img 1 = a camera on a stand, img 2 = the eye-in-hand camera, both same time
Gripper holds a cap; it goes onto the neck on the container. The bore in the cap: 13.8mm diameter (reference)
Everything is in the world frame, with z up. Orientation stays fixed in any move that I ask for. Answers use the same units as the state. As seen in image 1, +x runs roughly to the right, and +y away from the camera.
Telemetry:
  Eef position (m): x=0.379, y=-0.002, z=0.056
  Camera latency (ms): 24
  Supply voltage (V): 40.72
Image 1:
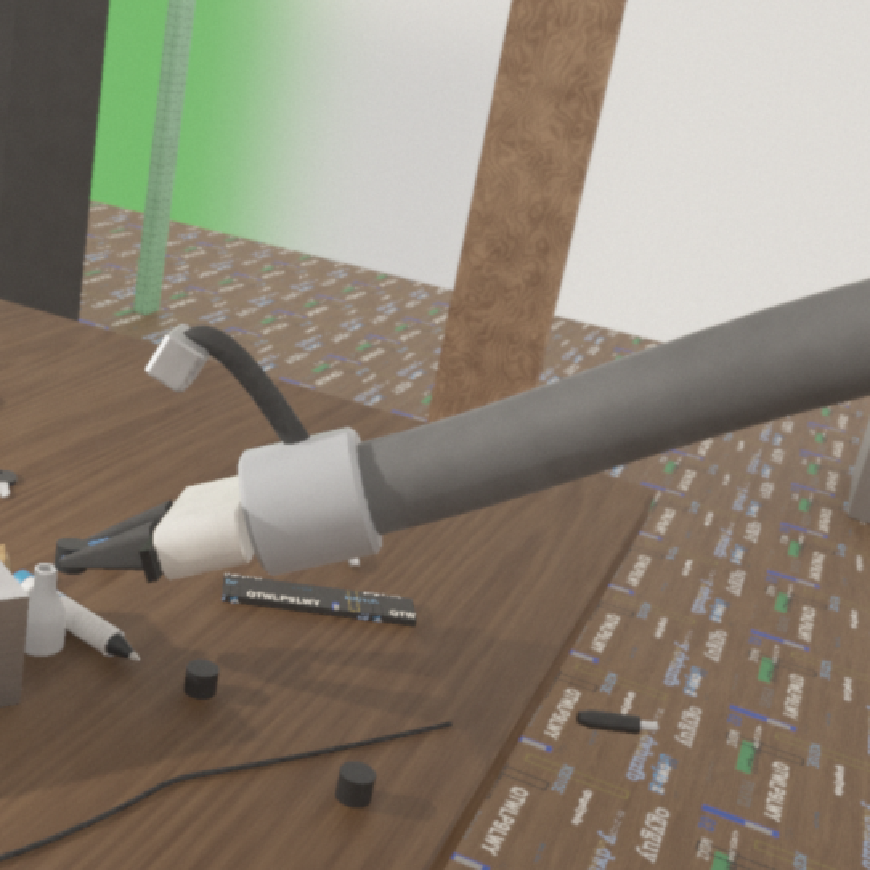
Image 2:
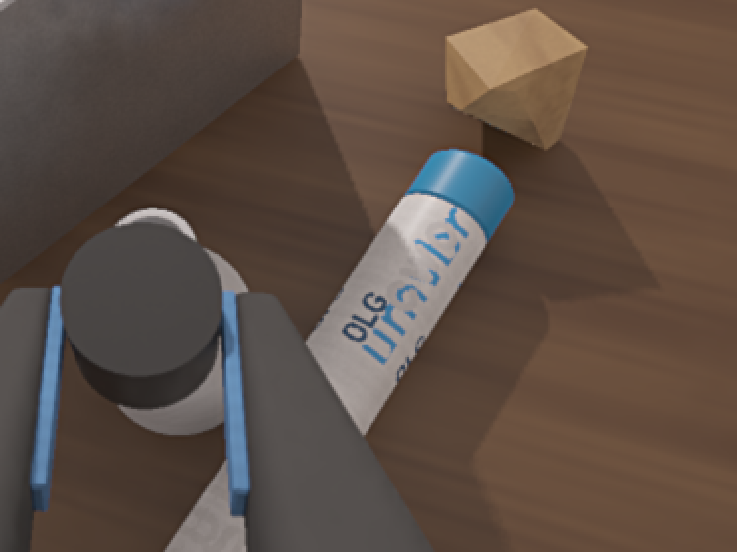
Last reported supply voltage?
40.72 V
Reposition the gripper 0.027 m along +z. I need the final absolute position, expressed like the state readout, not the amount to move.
x=0.379, y=-0.002, z=0.083
